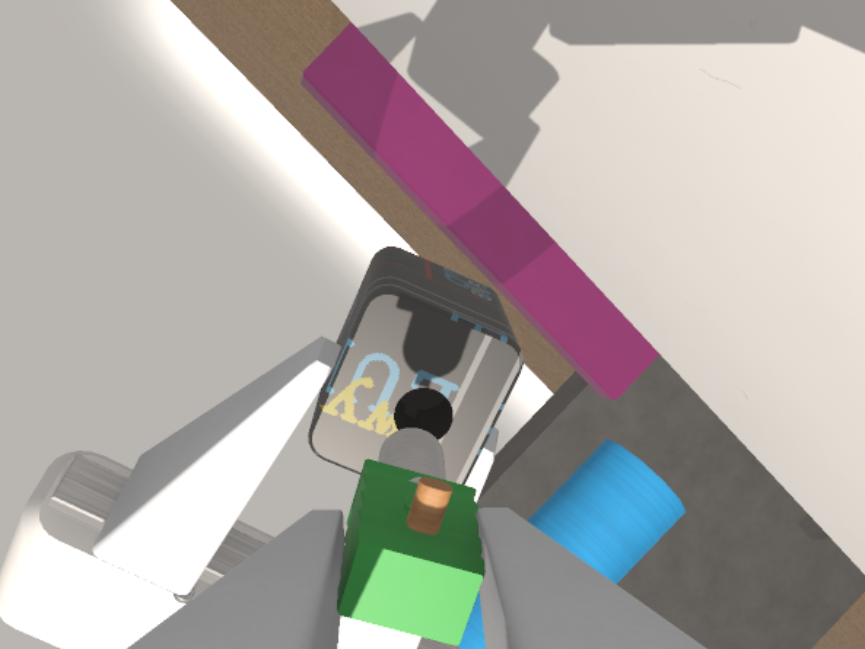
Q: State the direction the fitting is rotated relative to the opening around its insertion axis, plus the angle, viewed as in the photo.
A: counterclockwise, 8°
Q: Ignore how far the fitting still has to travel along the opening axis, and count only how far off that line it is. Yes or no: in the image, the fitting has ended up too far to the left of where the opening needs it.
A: Yes
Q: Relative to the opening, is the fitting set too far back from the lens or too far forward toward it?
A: Too far forward toward the lens, 1 mm.
